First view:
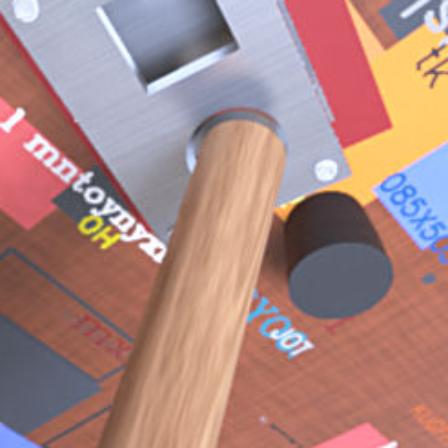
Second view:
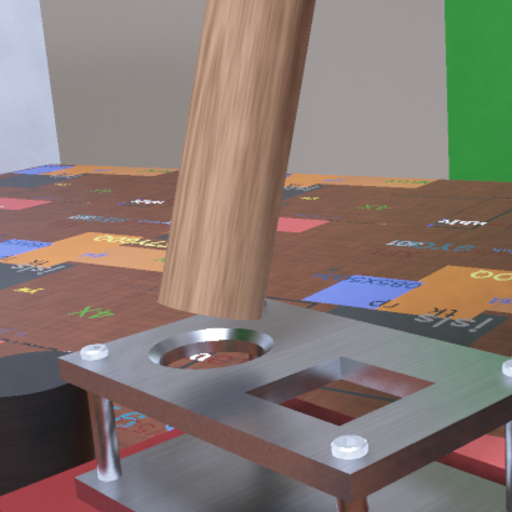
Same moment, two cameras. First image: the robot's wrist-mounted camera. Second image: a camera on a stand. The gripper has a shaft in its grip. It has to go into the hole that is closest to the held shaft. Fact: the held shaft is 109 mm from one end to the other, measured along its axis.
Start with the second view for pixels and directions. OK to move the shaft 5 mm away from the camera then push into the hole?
Not yet. Tilt the shaft's tail end 15° left and 9° towards the camera, pivoting on its tip. Then make that move, and slide it straight in.
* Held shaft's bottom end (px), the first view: (243, 155)
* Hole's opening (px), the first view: (236, 152)
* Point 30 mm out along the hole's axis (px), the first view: (248, 225)
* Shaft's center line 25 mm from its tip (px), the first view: (222, 226)
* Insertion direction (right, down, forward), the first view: [0.00, -0.72, 0.69]
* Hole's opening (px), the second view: (211, 347)
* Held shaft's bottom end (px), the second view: (210, 309)
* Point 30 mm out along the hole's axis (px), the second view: (197, 203)
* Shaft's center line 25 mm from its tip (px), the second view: (230, 184)
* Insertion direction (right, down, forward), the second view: [0.07, 0.96, 0.26]
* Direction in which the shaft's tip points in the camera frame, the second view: [-0.17, 0.98, 0.09]
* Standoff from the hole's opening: 10 mm
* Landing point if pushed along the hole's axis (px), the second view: (214, 355)
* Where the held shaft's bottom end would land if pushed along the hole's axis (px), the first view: (239, 133)
